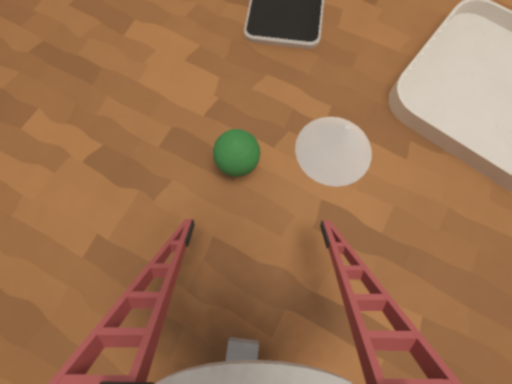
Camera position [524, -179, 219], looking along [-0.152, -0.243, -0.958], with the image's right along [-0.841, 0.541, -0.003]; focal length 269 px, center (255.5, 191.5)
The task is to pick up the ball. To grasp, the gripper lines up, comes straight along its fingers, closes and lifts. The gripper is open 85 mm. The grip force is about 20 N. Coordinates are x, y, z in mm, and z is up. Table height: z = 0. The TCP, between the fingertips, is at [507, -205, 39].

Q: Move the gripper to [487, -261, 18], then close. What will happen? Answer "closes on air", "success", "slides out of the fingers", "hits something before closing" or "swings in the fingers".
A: success

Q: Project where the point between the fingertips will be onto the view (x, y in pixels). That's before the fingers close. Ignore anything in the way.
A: [240, 158]

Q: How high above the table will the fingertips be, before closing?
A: 18 mm

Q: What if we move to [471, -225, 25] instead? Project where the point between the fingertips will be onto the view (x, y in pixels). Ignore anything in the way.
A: [282, 180]
